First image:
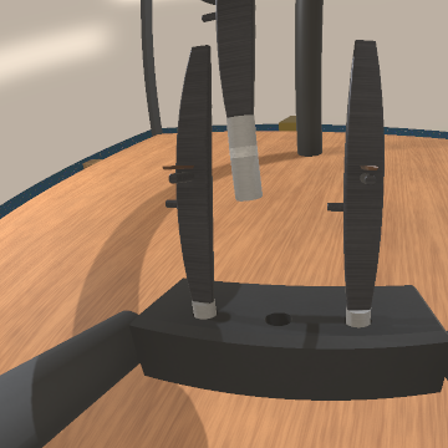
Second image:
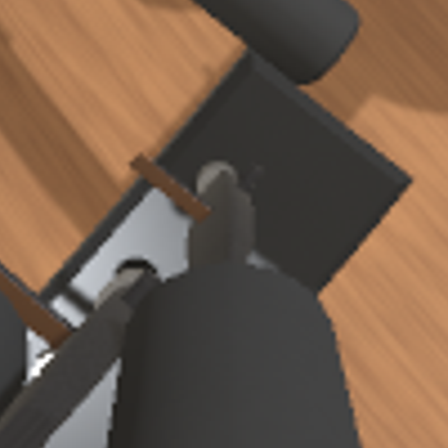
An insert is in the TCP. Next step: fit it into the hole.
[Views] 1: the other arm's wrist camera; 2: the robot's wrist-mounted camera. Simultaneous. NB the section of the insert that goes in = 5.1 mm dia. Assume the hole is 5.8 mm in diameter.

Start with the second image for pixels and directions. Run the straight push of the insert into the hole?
No. Tilt the insert's rear end 8° down in the image, pivoting on its tip. Move the insert 1.7 mm left and 4.5 mm down in the image. Then slide it straight in.
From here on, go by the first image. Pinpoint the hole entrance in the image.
[278, 319]
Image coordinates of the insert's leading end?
[249, 198]
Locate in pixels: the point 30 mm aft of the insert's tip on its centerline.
[236, 37]
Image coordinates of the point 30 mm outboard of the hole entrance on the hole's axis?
[274, 172]
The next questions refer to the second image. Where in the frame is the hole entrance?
[135, 278]
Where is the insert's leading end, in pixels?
[134, 291]
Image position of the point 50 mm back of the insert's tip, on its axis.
[69, 376]
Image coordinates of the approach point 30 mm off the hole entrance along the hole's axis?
[115, 343]
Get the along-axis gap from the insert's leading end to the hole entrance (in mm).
25.3 mm
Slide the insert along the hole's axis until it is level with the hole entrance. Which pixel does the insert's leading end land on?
[148, 245]
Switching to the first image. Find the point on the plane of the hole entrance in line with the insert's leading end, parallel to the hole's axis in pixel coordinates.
[255, 321]
